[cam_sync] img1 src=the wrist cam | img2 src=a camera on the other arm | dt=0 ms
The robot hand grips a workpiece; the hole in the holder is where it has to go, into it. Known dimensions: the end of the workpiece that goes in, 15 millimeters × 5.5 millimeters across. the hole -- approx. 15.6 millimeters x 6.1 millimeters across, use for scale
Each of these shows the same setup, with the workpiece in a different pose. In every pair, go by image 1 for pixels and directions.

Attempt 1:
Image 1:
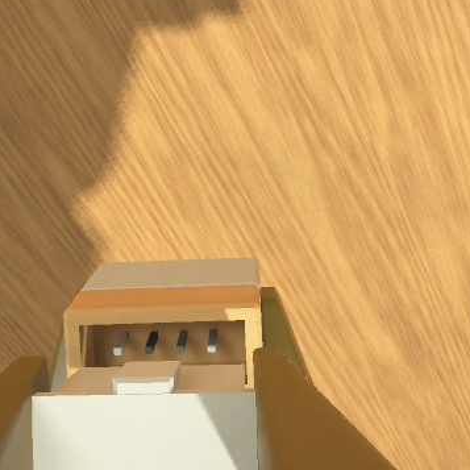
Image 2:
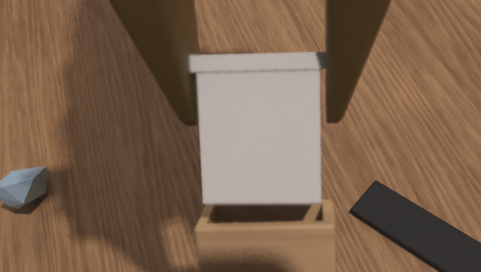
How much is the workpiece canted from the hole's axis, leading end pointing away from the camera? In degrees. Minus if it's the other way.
9
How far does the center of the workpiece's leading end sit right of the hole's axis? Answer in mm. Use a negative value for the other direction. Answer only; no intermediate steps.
1.1
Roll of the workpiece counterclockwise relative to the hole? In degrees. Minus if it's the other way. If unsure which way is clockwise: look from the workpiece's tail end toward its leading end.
-1
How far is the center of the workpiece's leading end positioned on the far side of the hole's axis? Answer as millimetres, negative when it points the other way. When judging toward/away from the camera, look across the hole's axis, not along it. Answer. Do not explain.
2.8
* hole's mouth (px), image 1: [162, 354]
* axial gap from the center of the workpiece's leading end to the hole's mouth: 3.1 mm

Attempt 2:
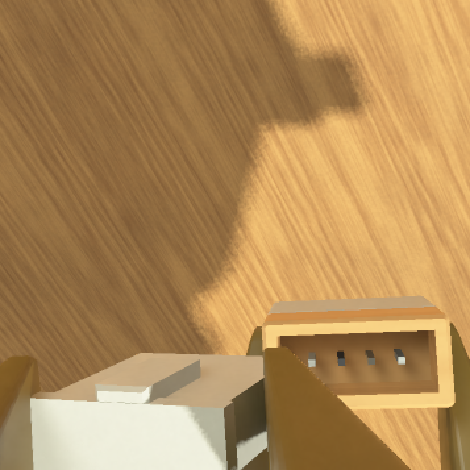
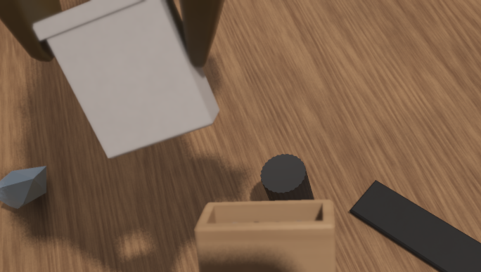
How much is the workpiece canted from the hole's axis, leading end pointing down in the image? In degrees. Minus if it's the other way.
-5
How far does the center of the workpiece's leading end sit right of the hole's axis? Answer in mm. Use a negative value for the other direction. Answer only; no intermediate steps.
-12.8
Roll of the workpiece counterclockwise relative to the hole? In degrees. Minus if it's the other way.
-1
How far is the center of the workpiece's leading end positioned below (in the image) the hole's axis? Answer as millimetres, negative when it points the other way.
0.4
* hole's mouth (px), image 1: [357, 364]
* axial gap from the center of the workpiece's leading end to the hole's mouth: 11.5 mm
